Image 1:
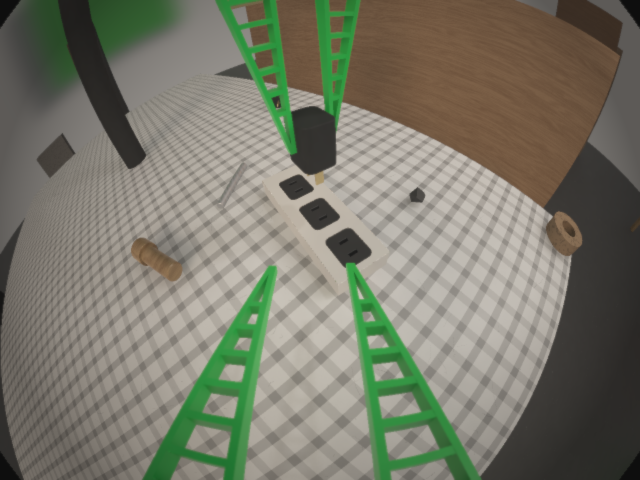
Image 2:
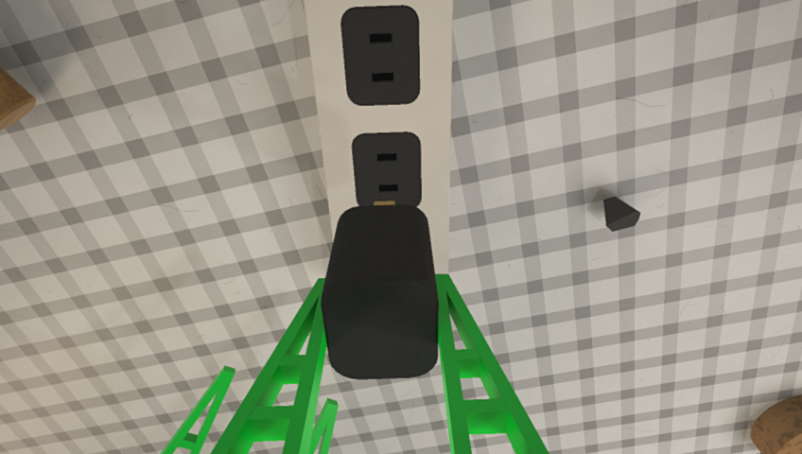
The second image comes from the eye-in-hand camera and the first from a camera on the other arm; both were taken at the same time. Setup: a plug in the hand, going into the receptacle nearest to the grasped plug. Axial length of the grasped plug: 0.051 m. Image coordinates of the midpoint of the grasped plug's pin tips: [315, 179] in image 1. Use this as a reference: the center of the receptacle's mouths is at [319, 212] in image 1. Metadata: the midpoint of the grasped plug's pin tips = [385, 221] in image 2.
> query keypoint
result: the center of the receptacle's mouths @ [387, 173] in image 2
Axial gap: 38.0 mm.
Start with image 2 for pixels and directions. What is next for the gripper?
It's lined up and straight, so push it straight in.

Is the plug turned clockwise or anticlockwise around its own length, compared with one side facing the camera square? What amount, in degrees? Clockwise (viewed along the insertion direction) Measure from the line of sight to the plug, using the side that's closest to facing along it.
anticlockwise, 5 degrees
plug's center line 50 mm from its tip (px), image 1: [308, 117]
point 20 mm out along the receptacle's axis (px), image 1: [317, 196]
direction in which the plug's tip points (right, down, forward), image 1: [0.07, 0.57, 0.82]
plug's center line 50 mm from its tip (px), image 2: [381, 329]
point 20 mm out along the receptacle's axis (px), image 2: [386, 195]
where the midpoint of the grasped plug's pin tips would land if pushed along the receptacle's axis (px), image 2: [387, 173]
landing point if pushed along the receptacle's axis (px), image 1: [319, 213]
